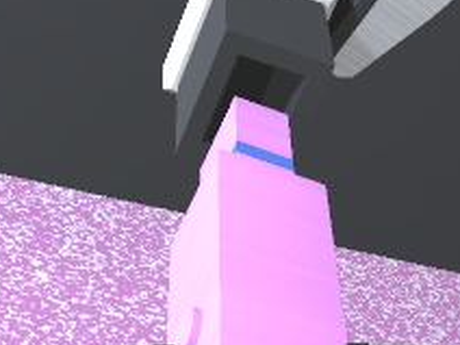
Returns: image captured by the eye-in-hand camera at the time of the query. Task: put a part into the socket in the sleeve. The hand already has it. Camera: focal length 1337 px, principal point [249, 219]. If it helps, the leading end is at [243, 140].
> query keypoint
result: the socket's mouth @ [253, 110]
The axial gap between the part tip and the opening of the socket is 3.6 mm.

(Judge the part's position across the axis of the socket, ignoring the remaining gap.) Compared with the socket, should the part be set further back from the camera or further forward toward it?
Further forward
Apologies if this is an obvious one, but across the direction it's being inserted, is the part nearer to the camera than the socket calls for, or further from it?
further
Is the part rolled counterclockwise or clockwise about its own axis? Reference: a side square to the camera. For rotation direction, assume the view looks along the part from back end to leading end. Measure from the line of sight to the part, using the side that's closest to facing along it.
clockwise
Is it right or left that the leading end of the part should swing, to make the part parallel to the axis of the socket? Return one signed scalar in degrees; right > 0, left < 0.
0
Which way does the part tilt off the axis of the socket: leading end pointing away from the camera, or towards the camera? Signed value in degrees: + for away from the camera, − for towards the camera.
0
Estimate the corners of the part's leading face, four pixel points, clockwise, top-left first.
[235, 96], [285, 114], [251, 183], [202, 166]
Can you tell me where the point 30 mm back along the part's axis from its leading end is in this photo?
[251, 308]
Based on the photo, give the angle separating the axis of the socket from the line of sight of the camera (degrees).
29°
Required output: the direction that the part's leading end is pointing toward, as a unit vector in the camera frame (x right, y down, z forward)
[-0.03, -0.56, 0.83]
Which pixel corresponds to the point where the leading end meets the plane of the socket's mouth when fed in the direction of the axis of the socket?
[242, 124]
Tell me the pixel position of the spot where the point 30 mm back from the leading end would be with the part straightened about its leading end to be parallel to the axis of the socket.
[251, 308]
